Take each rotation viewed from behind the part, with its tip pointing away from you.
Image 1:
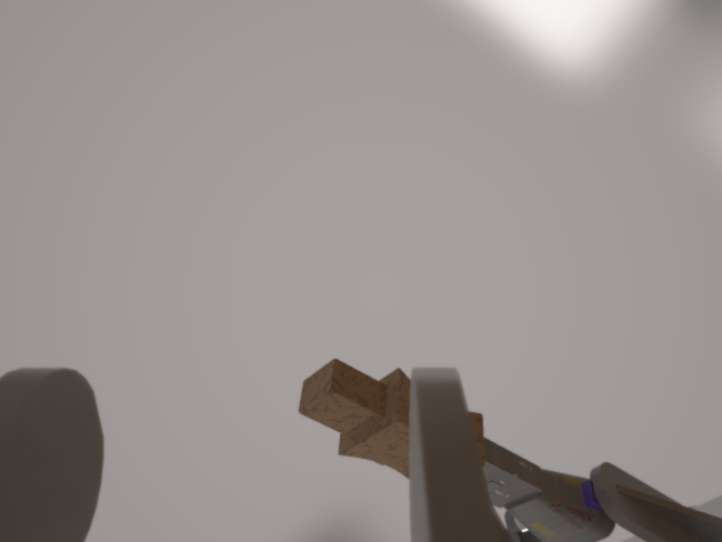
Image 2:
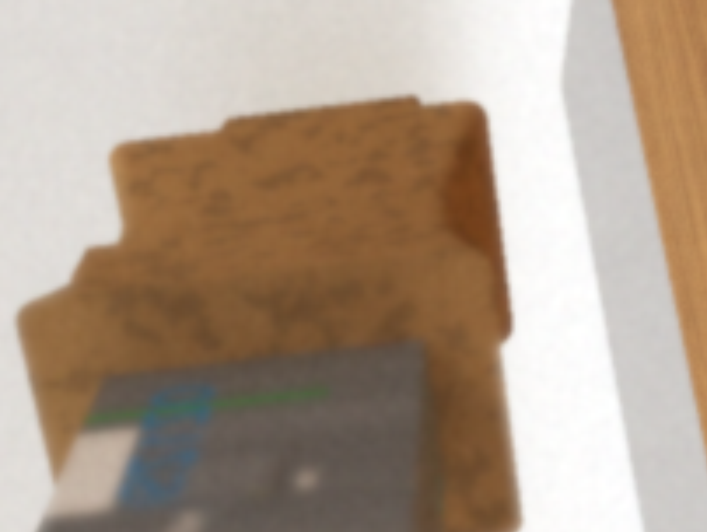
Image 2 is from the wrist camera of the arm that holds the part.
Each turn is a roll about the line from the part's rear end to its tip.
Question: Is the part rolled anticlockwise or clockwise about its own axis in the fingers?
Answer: Anticlockwise
